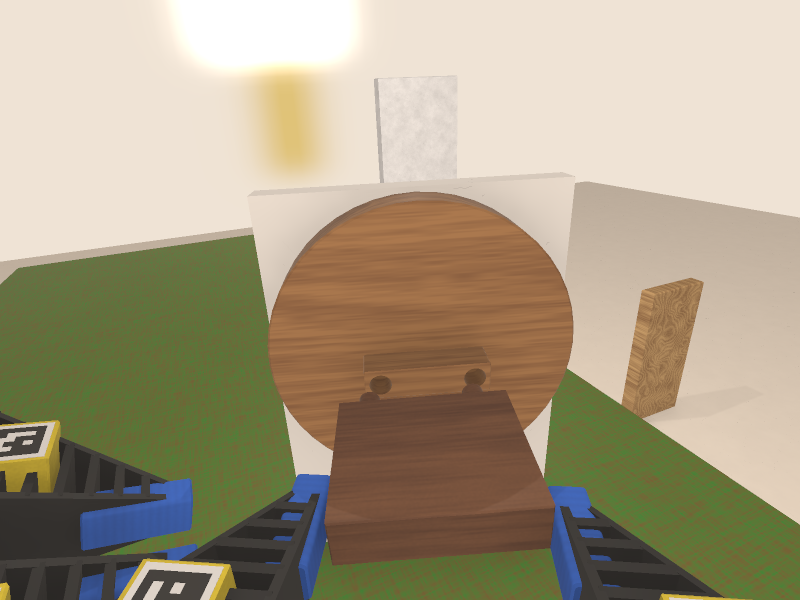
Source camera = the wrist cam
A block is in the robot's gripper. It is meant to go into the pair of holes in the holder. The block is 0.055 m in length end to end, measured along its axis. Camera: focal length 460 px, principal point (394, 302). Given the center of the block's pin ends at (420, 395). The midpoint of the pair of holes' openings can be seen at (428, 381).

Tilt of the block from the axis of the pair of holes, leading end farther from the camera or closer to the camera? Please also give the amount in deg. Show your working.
If it were straight, the block would be seen about 35° from end-on
It's seen about 36° from end-on
Its rear end leans 36 - 35 = 1° farther from the camera, so its leading end points closer to the camera
So: Closer, 1°

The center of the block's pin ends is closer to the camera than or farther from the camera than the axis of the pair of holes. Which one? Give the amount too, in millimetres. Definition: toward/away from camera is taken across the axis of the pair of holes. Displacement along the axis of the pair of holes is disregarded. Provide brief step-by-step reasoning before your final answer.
Leading end at (420, 395), pair of holes at (428, 381)
Gap along the axis ≈ 11.7 mm
Pushed straight in, it lands at (417, 376)
Its miss has a component of 7.2 px closer to the camera
Scale that way ≈ 2.33 px/mm
Offset = 7.2 / 2.33 = 3.1 mm
So: Closer, 3.1 mm

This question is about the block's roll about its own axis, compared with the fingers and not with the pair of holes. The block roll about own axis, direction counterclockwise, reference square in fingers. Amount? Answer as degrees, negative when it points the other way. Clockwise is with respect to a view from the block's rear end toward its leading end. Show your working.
Across its leading end, its midline runs from (360, 400) to (481, 390)
Square in the fingers, that would run from (359, 398) to (481, 392)
So it's rolled about 2° counterclockwise
So: 2

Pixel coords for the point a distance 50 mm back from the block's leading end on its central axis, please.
(438, 519)

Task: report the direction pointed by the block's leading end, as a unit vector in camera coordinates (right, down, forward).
[-0.03, -0.41, 0.91]

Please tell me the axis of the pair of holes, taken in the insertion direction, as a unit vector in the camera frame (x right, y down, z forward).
[-0.06, -0.40, 0.92]

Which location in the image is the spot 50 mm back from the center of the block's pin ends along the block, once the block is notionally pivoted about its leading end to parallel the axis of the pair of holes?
(444, 516)
